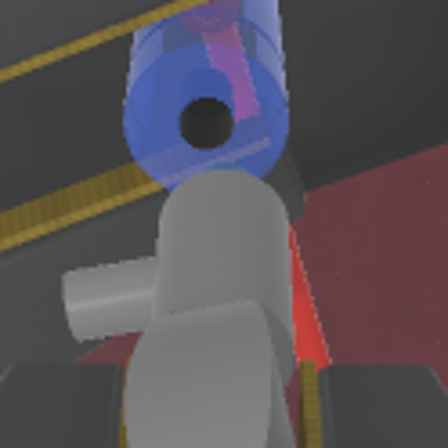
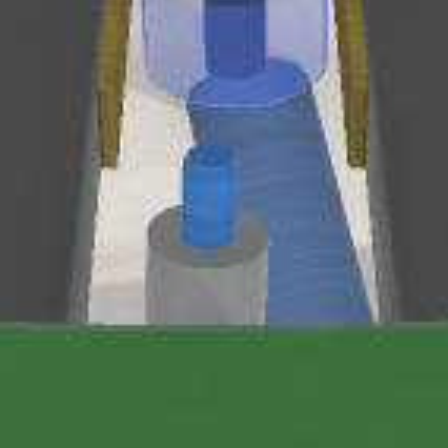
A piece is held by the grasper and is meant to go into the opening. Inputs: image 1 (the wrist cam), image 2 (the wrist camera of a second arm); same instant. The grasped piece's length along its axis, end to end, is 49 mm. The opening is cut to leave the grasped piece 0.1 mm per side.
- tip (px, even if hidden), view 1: (224, 183)
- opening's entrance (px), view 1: (206, 123)
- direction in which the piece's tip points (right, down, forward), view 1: [0.01, -0.40, 0.92]
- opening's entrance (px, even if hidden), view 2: (236, 63)
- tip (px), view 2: (211, 155)
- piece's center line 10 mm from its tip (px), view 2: (206, 262)
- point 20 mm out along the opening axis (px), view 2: (241, 281)
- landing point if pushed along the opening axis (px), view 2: (208, 58)
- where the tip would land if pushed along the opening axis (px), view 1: (224, 142)
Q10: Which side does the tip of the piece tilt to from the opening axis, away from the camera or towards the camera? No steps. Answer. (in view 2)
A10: away
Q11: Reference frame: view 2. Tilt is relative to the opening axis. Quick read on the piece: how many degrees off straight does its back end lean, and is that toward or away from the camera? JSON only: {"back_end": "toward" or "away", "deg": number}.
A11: {"back_end": "toward", "deg": 2}
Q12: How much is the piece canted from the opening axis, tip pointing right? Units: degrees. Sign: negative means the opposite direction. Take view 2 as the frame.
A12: 3
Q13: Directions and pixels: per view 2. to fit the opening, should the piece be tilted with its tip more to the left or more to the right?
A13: left
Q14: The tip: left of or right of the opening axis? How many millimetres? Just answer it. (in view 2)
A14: 2.0 mm left
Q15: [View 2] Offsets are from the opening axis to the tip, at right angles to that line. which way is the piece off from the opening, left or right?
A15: left
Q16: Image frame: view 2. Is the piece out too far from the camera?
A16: Yes
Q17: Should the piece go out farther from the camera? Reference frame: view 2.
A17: No
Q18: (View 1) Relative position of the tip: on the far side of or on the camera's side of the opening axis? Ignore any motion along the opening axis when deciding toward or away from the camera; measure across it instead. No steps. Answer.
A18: far side
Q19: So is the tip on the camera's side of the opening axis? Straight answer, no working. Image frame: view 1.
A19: no
